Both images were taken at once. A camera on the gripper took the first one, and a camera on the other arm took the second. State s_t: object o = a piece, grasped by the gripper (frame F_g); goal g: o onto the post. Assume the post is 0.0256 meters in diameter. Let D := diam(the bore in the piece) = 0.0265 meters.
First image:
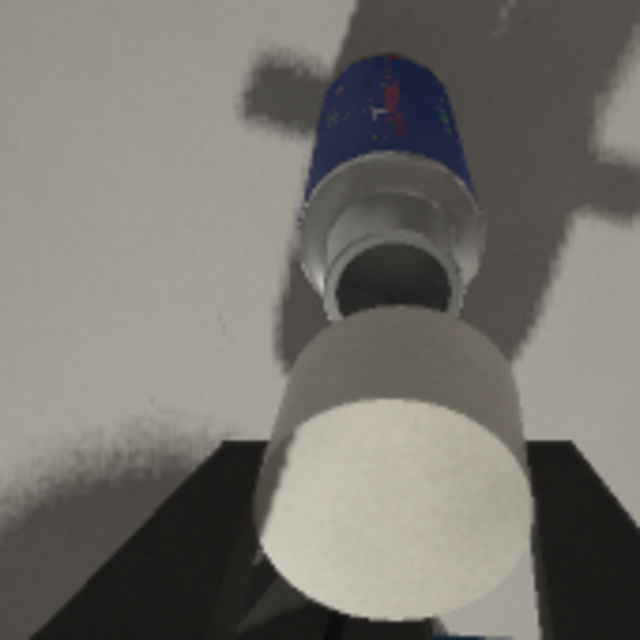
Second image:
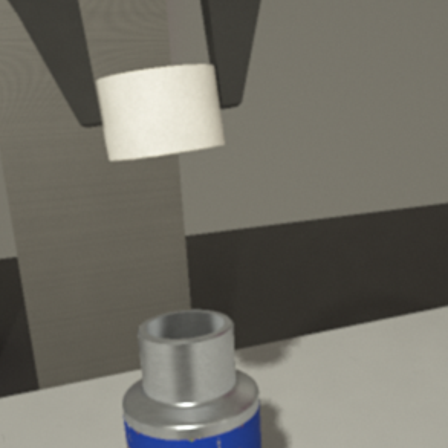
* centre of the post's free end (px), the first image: (393,294)
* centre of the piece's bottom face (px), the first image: (402,407)
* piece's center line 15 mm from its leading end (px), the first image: (395,488)
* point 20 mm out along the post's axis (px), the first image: (396,357)
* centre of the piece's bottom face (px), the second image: (167,152)
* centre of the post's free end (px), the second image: (185,324)
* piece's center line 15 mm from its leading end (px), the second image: (157,92)
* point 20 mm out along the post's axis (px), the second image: (179,252)
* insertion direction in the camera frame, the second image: [0.05, 0.96, 0.28]
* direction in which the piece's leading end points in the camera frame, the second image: [0.14, 0.95, 0.28]
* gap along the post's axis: 44.8 mm
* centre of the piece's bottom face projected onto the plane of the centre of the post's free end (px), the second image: (181,314)
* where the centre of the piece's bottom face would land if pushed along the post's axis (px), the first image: (395,249)
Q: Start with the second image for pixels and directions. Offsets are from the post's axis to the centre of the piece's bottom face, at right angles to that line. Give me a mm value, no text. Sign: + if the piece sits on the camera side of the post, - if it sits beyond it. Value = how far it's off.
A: -9.2
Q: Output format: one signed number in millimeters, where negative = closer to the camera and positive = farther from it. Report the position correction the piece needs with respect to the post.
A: -9.2
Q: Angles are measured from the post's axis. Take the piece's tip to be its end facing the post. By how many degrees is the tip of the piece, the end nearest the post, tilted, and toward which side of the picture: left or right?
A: 5° to the right
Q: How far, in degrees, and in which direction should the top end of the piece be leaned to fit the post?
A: 5° to the right
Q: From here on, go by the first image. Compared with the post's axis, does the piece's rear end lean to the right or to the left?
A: left
